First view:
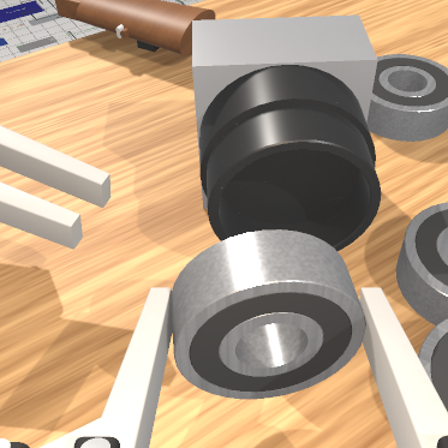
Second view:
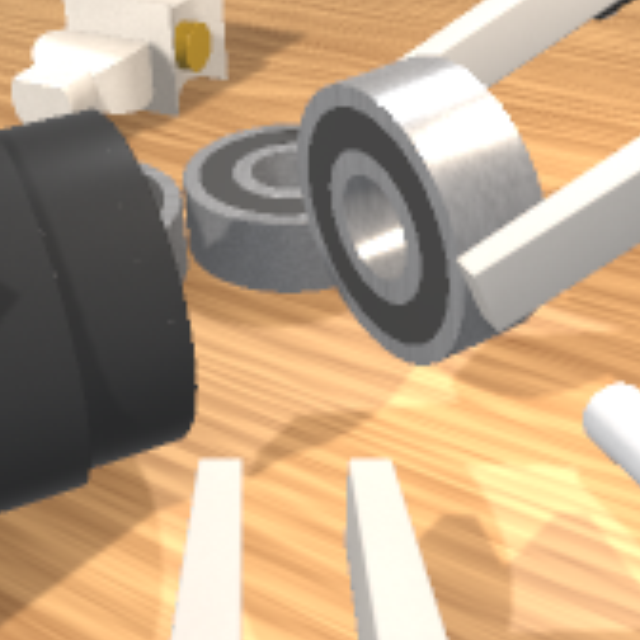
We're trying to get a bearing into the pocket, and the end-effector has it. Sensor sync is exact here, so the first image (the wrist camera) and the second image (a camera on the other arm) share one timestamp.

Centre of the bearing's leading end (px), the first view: (260,295)
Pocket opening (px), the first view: (294,209)
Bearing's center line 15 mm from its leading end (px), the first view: (271,344)
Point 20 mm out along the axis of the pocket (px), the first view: (303,260)
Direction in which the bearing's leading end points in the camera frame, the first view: [-0.15, -0.66, 0.73]
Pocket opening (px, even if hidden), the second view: (132,276)
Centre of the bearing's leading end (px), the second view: (373,228)
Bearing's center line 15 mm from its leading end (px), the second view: (454,196)
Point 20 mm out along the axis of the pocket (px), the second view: (251,243)
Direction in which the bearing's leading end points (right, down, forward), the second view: [-0.87, 0.35, -0.35]
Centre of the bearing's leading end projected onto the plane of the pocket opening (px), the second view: (159,288)
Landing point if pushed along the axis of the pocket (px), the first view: (250,199)

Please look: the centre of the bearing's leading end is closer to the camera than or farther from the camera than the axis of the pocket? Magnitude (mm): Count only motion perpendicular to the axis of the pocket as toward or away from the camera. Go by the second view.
Closer, 13.8 mm

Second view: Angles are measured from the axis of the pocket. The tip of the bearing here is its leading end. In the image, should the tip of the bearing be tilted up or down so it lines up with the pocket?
up

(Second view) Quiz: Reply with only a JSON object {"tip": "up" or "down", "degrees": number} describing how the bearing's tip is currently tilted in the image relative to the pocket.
{"tip": "down", "degrees": 5}

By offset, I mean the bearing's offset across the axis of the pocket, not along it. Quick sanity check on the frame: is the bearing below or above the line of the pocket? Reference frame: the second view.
Below
